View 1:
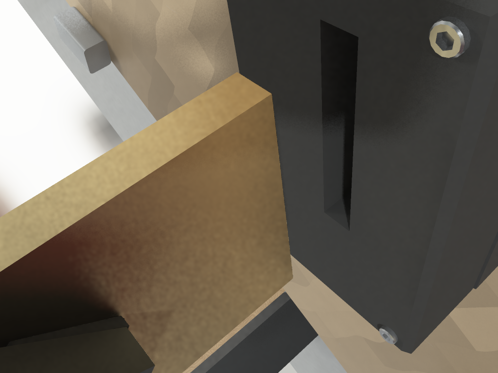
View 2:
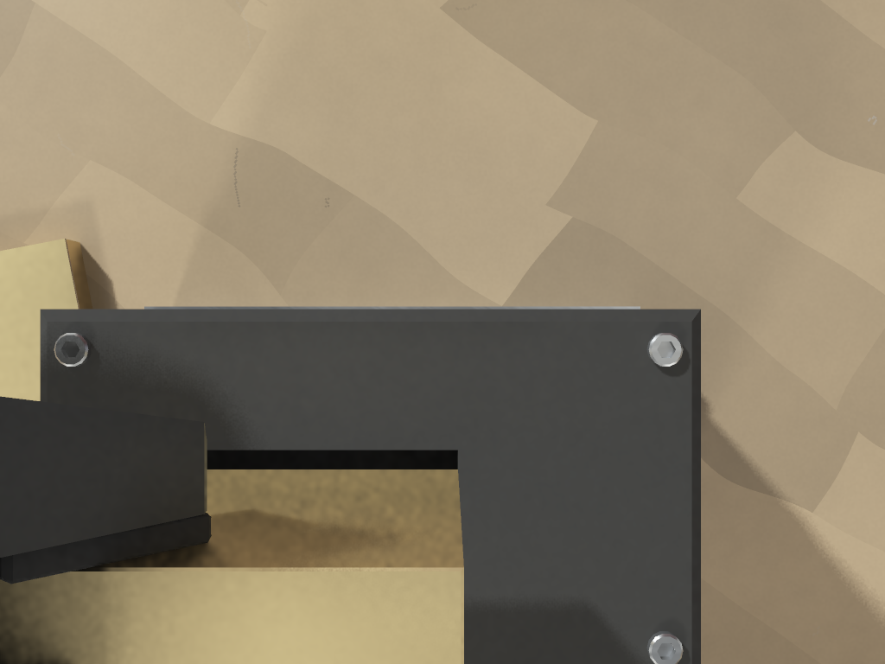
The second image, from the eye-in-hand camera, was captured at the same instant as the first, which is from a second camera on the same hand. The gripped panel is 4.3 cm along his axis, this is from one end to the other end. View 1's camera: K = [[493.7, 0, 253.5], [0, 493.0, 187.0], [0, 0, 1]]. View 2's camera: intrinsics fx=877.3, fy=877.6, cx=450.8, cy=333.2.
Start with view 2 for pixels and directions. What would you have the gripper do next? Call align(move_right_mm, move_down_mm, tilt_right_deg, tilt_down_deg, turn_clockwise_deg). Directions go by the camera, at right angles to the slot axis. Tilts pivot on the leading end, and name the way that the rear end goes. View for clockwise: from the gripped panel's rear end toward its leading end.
align(0.0, 0.0, 0, 0, 0)
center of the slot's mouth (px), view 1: [337, 144]
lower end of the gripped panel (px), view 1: [271, 193]
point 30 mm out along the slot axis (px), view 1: [203, 245]
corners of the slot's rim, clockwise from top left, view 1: [320, 19], [358, 37], [349, 231], [324, 212]
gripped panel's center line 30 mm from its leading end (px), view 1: [116, 310]
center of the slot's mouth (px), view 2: [287, 477]
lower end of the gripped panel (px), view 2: [262, 499]
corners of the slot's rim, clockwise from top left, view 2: [116, 450], [458, 450], [458, 503], [116, 504]
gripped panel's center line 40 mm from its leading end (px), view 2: [143, 604]
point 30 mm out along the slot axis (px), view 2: [232, 525]
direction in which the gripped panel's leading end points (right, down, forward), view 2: [0.00, 0.00, 1.00]
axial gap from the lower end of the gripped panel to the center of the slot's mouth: 15.8 mm
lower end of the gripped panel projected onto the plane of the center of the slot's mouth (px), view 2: [287, 477]
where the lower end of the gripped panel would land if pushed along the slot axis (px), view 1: [337, 143]
